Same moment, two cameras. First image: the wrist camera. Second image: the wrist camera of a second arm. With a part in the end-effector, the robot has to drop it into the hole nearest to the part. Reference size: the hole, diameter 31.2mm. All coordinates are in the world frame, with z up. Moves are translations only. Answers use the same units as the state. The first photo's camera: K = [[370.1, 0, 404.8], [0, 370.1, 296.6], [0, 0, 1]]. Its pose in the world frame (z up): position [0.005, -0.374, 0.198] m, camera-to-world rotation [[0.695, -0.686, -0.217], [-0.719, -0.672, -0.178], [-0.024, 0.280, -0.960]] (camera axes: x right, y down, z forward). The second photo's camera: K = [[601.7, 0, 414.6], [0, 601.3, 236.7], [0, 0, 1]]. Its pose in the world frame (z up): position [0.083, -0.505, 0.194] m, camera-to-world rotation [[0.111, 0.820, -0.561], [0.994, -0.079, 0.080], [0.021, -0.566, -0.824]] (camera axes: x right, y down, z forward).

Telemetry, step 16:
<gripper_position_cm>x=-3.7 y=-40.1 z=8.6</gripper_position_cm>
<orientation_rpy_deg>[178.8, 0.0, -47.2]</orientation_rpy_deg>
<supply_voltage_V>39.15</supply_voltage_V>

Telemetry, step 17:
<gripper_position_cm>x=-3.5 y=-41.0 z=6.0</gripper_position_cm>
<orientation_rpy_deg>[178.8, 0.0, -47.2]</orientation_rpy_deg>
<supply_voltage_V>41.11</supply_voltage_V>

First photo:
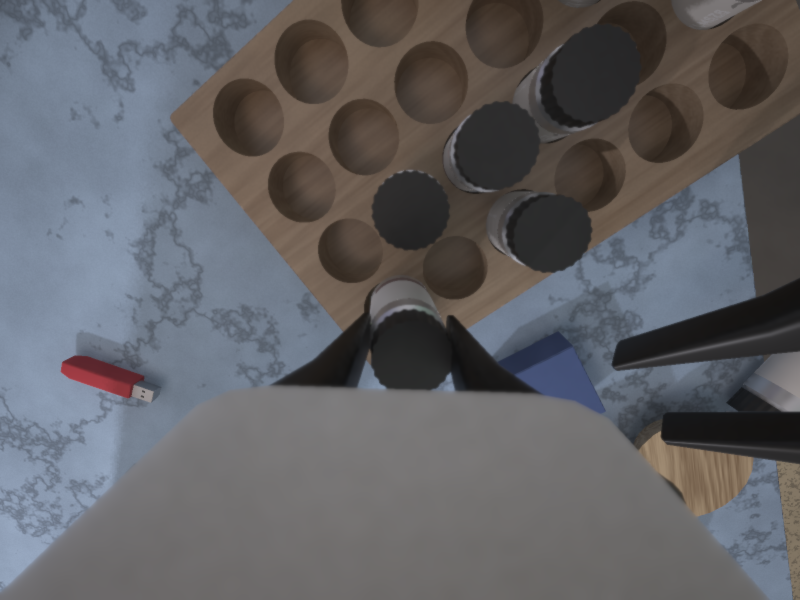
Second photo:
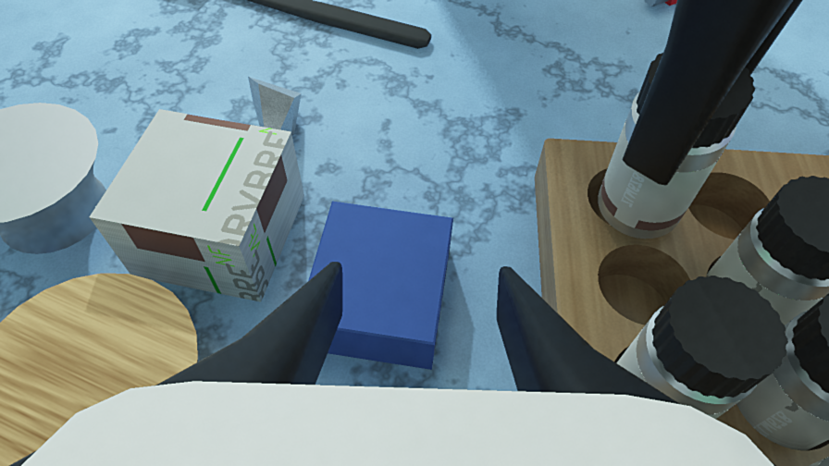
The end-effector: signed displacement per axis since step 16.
x=0.2 y=-0.9 z=-2.6

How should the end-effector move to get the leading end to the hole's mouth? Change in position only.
x=-0.5 y=-0.1 z=-0.1
